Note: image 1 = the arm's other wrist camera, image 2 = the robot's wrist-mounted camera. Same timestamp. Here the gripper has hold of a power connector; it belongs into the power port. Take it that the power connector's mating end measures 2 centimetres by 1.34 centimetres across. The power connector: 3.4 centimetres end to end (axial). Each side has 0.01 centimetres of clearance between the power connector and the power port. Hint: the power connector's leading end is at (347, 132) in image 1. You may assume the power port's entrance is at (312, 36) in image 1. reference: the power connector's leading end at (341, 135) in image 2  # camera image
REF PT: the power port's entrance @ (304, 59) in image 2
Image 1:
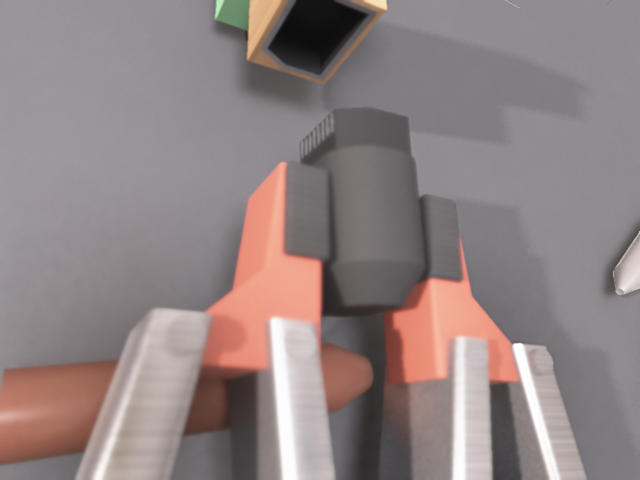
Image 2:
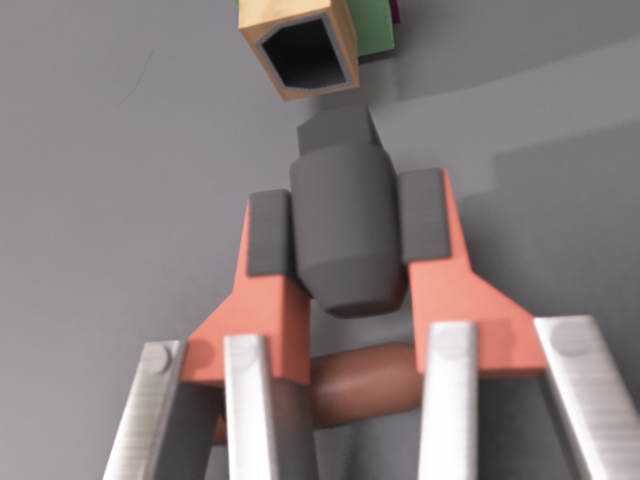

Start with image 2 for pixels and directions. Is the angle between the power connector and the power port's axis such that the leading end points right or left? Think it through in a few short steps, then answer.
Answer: Leading end at (341, 135)
30 mm back along its center line: (360, 289)
If it were straight, that would be at (349, 288)
The difference has a component of 12.0 px right
At about 5.82 px/mm, that's 12.0 / 5.82 = 2.1 mm
Its tail end leans asin(2.1 / 30) = 4° that way, so its leading end points left
So: left
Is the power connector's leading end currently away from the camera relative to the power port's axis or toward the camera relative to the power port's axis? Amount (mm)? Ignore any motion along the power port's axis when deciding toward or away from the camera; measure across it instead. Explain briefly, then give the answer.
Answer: Image 2: leading end at (341, 135), power port at (304, 59)
Image 1: leading end at (347, 132), power port at (312, 36)
Let g be the gap along the axis, d the offset away from image 2's camera, and s the offset to the right in image 2
s ≈ 6.9 mm
In image 2 it looks 13.7 mm out along the axis: 0.77 g + 0.64 d - 0.03 s = 13.7
In image 1 it looks 6.5 mm across the axis (right is positive): -0.67 d + 0.75 s = 6.5
Solving: g = 19.7 mm, d = -2.0 mm
So: toward, 2.0 mm
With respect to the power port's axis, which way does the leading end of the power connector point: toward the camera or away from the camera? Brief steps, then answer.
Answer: If it were straight, the power connector would be seen about 59° from end-on
It's seen about 61° from end-on
Its tail end leans 61 - 59 = 2° away from the camera, so its leading end points toward the camera
So: toward
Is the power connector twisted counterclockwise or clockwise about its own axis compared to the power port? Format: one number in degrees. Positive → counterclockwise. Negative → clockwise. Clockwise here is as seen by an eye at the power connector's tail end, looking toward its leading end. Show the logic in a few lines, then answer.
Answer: Across its leading end, its midline runs from (308, 143) to (375, 127)
Matched to the power port, that would run from (308, 143) to (375, 127)
So it's rolled about 0°
So: 0
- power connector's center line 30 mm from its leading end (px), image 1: (355, 289)
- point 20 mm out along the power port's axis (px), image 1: (313, 125)
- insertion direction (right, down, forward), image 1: [-0.02, -0.94, 0.34]
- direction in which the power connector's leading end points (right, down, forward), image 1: [-0.04, -0.96, 0.26]
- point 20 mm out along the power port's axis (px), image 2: (305, 143)
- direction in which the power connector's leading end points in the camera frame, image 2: [-0.10, -0.95, 0.31]
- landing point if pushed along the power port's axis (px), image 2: (337, 52)
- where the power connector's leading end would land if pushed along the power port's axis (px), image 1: (344, 47)
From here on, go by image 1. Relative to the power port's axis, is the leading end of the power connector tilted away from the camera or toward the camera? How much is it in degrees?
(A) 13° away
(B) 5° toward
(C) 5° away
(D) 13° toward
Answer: B
